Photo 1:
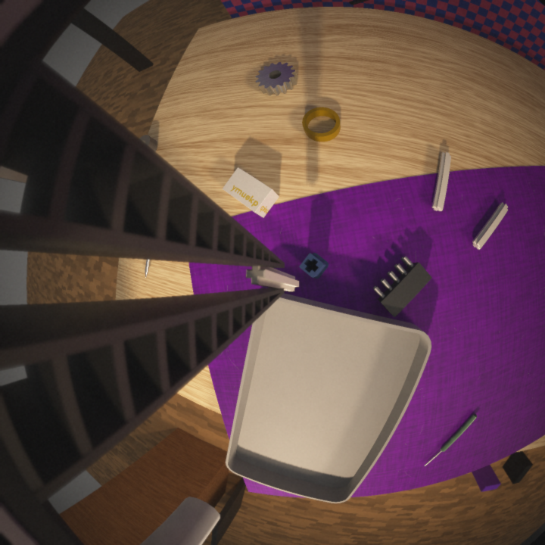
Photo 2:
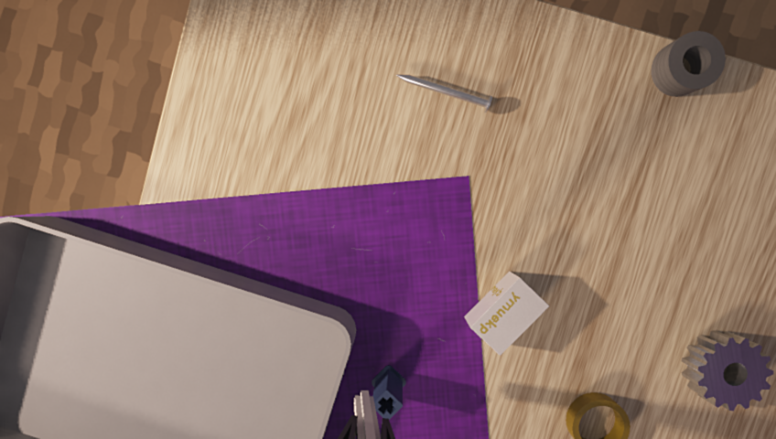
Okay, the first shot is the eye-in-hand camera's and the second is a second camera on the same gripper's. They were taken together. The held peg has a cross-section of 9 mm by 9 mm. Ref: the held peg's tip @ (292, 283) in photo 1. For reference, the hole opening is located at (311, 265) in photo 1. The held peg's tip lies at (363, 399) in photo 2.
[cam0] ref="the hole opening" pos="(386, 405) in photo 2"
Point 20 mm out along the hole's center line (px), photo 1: (307, 265)
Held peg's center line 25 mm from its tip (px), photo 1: (278, 280)
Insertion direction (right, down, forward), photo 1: [0.29, 0.00, 0.96]
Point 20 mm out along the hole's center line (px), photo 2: (385, 426)
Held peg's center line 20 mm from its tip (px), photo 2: (365, 418)
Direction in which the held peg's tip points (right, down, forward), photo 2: [-0.14, 0.01, 0.99]
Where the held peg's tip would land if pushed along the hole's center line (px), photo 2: (366, 385)
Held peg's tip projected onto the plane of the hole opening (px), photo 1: (296, 282)
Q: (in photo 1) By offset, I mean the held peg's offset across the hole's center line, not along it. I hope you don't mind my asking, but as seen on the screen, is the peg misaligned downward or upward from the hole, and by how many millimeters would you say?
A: Downward, 12 mm
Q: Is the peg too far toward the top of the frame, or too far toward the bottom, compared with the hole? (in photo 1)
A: Too far toward the bottom
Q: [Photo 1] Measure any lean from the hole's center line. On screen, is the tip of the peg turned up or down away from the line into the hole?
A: down
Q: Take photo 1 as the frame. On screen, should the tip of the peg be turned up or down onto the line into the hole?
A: up
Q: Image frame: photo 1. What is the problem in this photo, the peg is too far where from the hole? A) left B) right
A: A
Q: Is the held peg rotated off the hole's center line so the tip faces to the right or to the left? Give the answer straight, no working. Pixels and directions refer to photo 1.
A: Right
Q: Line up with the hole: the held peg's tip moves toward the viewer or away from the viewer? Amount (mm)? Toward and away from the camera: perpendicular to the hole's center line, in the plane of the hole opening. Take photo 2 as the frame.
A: 10 mm away
